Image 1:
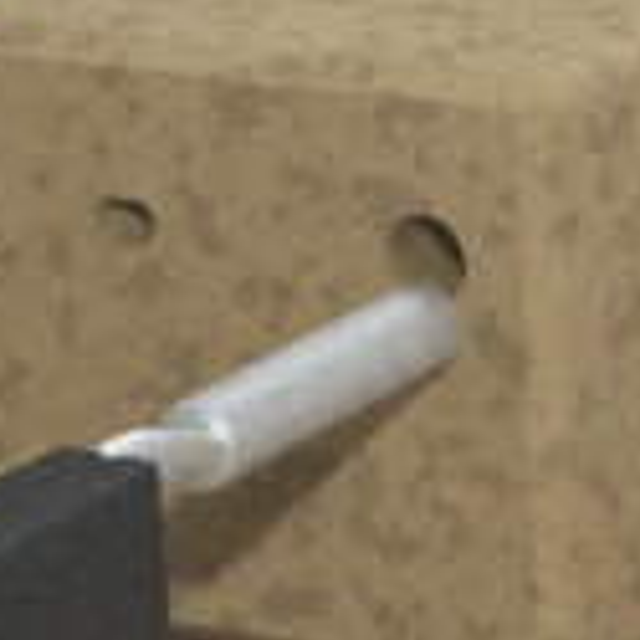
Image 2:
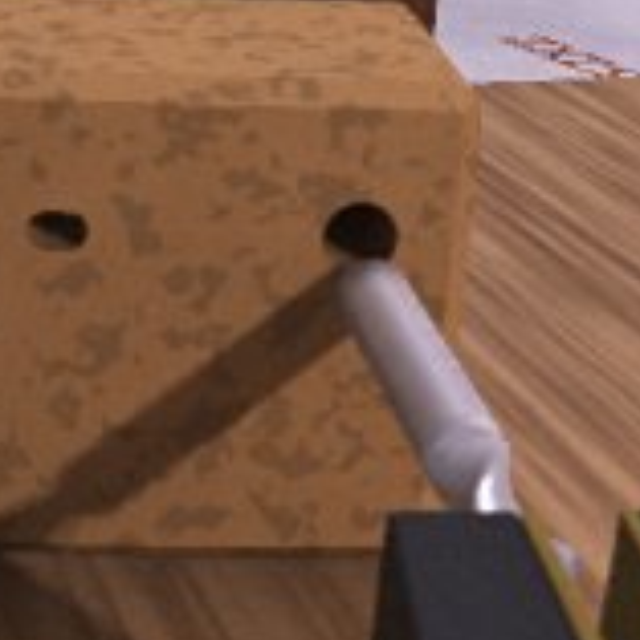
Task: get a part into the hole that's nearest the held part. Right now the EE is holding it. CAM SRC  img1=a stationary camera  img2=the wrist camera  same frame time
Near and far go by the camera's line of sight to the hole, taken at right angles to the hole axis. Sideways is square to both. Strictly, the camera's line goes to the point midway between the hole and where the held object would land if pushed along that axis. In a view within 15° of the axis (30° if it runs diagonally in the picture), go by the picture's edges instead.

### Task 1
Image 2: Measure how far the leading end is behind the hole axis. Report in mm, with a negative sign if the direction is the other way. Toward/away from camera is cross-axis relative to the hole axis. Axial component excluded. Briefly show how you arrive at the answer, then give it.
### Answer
Image 2: leading end at (369, 290), hole at (360, 238)
Image 1: leading end at (427, 323), hole at (425, 259)
Let g be the gap along the axis, d the offset away from image 2's camera, and s the offset to the right in image 2
s ≈ -1.1 mm
In image 2 it looks 4.3 mm out along the axis: 0.38 g + 0.92 d + 0.01 s = 4.3
In image 1 it looks 1.8 mm out along the axis: 0.59 g - 0.81 s = 1.8
Solving: g = 1.5 mm, d = 4.0 mm
So: +4.0
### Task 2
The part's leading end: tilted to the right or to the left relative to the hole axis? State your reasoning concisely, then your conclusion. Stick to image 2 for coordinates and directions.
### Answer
Leading end at (369, 290)
30 mm back along its center line: (458, 445)
If it were straight, that would be at (437, 446)
The difference has a component of 20.1 px to the right
At about 14.17 px/mm, that's 20.1 / 14.17 = 1.4 mm
Its back end leans asin(1.4 / 30) = 3° that way, so its leading end points to the left
So: left
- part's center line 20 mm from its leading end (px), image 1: (281, 401)
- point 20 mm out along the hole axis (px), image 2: (402, 330)
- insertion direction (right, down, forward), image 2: [0.00, -0.24, 0.97]
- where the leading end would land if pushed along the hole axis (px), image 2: (366, 283)
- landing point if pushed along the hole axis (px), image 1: (439, 317)
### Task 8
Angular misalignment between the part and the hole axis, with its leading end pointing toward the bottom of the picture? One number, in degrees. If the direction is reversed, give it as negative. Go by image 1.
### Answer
-1
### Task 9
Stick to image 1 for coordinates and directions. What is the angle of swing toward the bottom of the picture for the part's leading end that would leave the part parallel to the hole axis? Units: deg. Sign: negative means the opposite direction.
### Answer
+1
